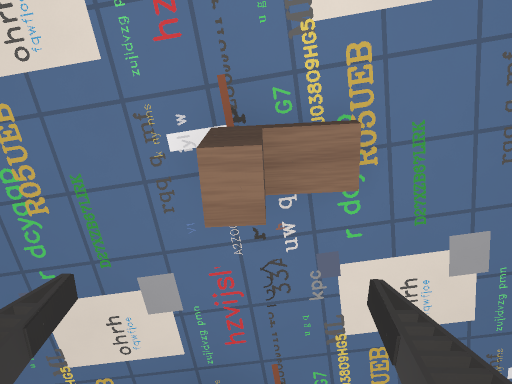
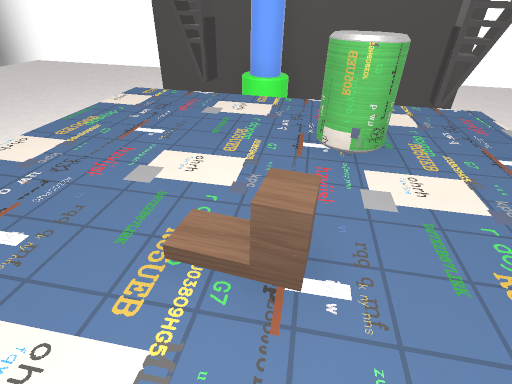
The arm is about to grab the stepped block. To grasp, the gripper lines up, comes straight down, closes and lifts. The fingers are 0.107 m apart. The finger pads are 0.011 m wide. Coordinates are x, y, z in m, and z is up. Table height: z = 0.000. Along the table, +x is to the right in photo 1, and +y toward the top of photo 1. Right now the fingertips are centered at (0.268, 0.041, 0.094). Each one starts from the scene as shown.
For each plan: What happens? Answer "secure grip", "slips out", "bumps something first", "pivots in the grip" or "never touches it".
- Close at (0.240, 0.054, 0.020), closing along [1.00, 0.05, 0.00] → secure grip
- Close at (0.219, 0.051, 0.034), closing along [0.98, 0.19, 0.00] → bumps something first
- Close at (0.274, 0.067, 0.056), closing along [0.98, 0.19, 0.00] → never touches it
